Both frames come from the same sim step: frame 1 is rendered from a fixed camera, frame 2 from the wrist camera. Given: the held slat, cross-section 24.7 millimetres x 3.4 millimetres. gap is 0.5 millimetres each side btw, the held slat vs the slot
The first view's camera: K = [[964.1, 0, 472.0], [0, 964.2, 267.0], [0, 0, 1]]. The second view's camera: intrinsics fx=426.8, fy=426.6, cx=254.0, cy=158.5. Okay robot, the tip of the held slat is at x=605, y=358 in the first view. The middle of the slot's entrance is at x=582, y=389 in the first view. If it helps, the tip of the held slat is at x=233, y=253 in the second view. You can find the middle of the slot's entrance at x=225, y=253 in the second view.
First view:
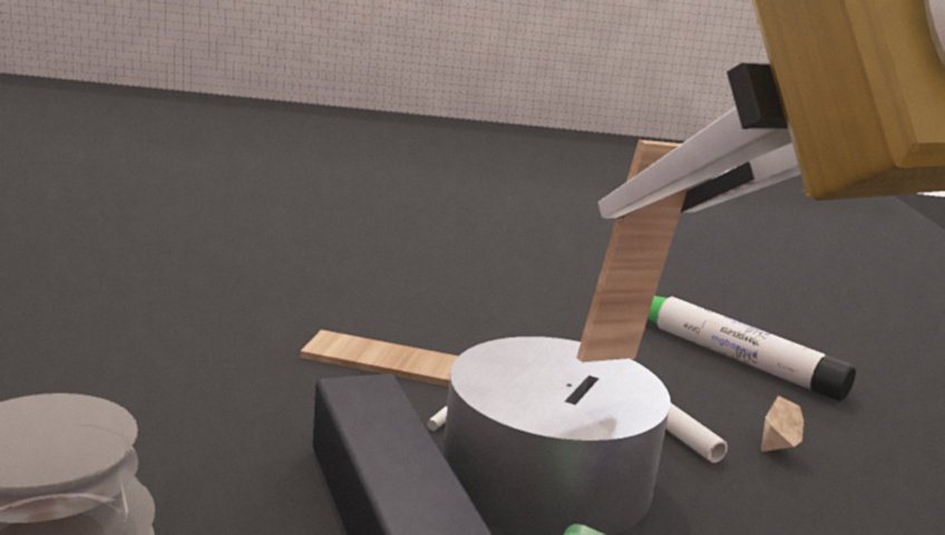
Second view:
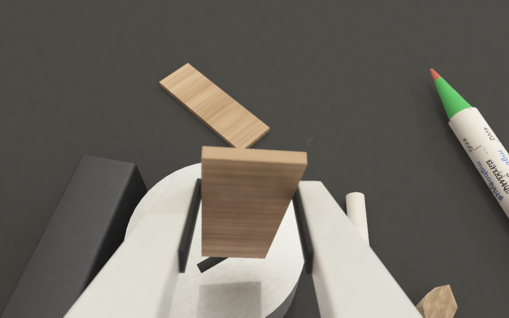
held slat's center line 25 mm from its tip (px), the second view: x=238, y=231
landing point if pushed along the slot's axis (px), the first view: x=600, y=394
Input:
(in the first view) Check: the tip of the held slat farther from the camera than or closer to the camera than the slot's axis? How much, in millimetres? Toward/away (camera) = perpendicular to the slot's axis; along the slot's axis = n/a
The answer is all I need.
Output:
1 mm closer
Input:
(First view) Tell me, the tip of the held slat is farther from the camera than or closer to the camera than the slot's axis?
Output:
closer
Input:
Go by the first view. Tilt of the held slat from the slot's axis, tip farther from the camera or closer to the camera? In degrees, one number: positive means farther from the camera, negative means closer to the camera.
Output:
-1.7
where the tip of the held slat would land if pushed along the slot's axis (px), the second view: x=234, y=265
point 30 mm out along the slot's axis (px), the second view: x=221, y=224
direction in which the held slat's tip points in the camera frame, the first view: [-0.22, 0.92, 0.33]
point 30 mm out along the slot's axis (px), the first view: x=594, y=312
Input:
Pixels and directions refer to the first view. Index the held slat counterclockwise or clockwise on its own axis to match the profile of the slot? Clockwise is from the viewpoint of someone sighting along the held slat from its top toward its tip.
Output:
counterclockwise
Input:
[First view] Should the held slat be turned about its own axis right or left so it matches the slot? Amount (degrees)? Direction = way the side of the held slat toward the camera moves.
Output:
31.6 degrees right
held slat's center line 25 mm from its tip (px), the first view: x=625, y=293
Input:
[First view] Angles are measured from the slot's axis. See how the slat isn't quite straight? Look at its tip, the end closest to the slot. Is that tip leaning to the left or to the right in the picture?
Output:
Left
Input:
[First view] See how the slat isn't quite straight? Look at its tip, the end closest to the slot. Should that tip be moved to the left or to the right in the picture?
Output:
Right
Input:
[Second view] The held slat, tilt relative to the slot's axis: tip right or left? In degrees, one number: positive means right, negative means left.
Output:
-5.4
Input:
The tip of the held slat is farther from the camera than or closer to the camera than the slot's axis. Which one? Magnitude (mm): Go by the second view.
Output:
6 mm closer
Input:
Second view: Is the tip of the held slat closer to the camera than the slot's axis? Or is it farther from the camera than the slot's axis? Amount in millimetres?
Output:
6 mm closer
